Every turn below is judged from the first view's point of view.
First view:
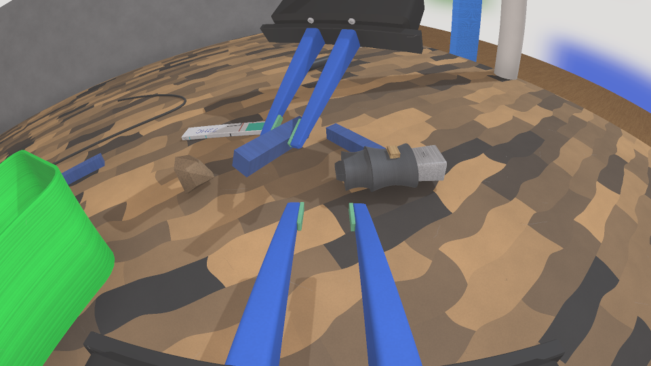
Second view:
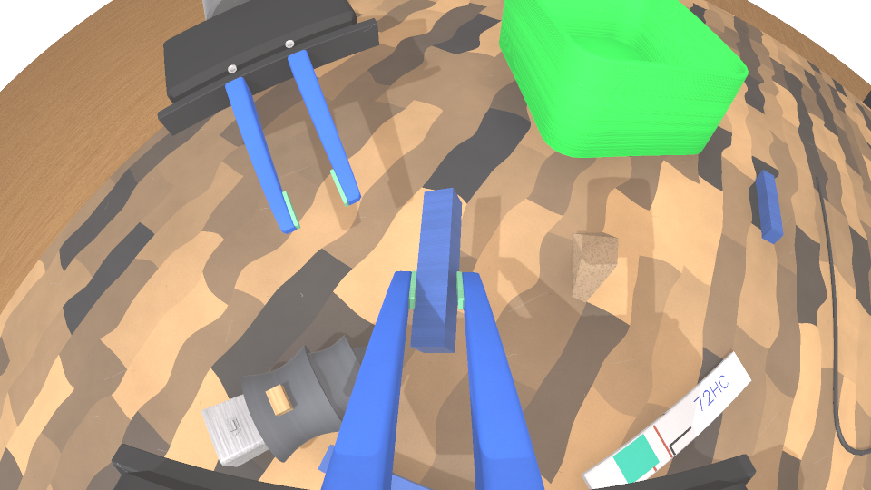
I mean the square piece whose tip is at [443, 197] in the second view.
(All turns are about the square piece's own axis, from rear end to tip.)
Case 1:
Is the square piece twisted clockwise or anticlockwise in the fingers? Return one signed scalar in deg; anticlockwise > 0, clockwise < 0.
-20.4
